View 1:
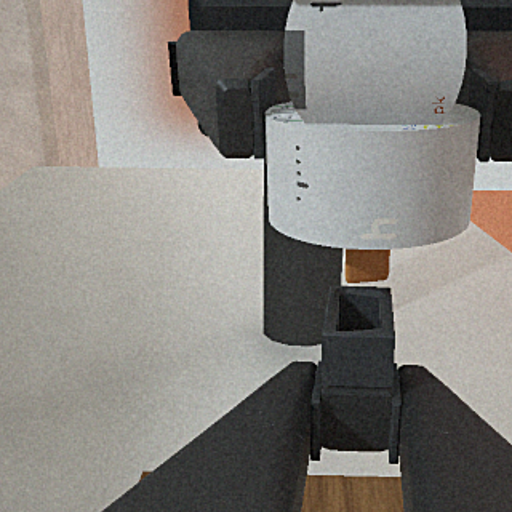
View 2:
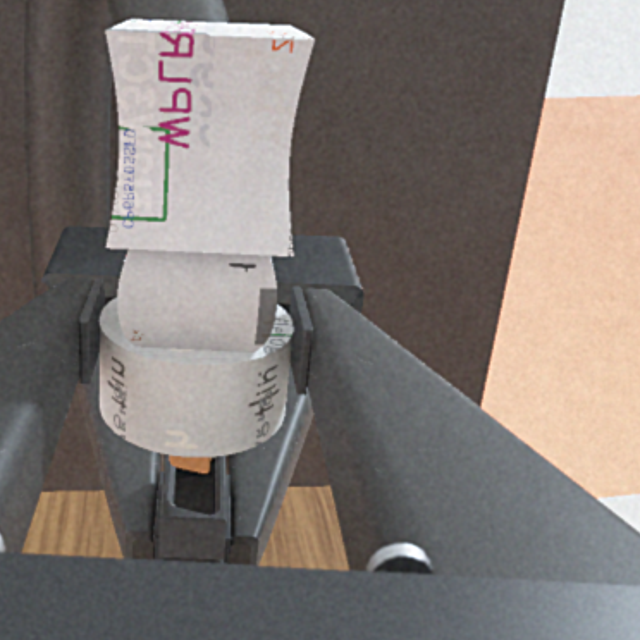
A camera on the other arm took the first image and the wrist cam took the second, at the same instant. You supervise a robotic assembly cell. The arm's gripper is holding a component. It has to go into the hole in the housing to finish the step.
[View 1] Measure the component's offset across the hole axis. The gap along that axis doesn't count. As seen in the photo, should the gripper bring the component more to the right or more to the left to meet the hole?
It should bring it more to the left.
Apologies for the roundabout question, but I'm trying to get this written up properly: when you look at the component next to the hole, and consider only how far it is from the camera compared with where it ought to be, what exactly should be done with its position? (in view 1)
Move it closer to the camera
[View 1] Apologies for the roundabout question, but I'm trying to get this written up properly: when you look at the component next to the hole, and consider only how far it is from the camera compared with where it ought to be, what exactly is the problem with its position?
It's too far from the camera
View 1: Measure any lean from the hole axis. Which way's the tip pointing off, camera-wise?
Away from the camera.
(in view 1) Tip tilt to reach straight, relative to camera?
3.2° toward the camera.
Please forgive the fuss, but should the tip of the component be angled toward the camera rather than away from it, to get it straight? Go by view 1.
Yes
